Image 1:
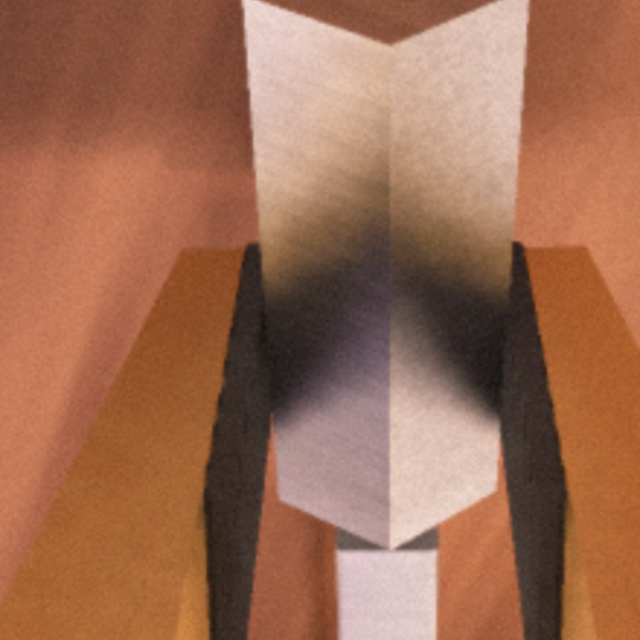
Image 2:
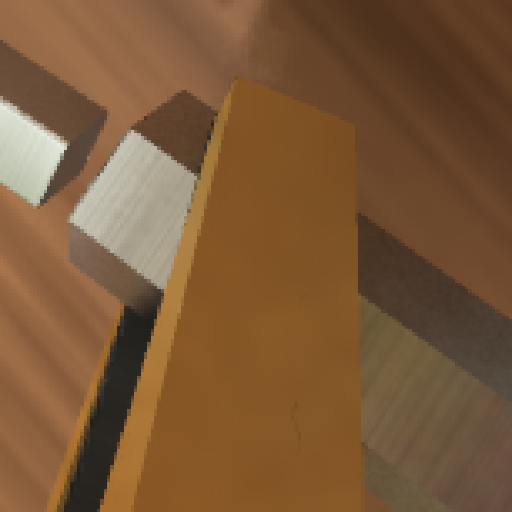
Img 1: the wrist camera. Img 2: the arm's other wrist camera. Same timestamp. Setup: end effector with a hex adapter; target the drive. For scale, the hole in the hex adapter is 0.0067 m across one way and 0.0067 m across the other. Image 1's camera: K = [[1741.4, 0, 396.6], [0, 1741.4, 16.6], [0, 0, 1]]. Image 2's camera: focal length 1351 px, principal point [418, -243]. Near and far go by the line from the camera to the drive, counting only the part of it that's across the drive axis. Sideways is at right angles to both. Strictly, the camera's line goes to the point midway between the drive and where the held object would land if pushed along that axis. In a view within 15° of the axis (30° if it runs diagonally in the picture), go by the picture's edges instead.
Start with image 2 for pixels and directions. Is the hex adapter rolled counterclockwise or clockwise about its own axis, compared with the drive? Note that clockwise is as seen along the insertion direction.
clockwise

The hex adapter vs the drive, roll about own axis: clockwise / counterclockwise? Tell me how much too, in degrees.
28.2 deg clockwise

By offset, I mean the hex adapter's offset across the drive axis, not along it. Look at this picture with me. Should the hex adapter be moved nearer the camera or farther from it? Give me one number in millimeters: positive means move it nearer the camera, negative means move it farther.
+1.6 mm

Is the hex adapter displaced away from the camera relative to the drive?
Yes

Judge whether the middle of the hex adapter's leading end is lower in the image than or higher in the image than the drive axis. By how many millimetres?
1.3 mm higher

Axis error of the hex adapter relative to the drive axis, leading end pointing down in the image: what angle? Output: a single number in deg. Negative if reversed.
-2.1

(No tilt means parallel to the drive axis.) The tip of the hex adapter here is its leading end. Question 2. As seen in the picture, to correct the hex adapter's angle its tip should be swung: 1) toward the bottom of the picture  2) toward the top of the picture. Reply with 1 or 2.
1

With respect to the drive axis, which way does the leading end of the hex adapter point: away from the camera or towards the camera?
away

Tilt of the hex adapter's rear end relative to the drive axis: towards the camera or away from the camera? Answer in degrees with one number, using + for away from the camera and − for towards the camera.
-2.9
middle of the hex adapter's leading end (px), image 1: [385, 445]
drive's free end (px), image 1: [386, 508]
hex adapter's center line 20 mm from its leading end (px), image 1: [384, 225]
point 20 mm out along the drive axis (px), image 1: [386, 280]
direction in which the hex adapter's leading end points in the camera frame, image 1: [0.00, 0.76, 0.65]
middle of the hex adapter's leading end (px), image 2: [125, 172]
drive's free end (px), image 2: [74, 159]
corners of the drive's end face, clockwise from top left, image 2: [66, 144], [111, 110], [80, 172], [35, 210]
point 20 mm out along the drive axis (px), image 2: [293, 308]
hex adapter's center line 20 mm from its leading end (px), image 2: [337, 328]
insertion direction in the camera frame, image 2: [-0.85, -0.49, 0.19]
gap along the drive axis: 3.5 mm
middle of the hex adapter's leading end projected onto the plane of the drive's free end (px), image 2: [88, 147]
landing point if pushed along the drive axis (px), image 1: [385, 481]
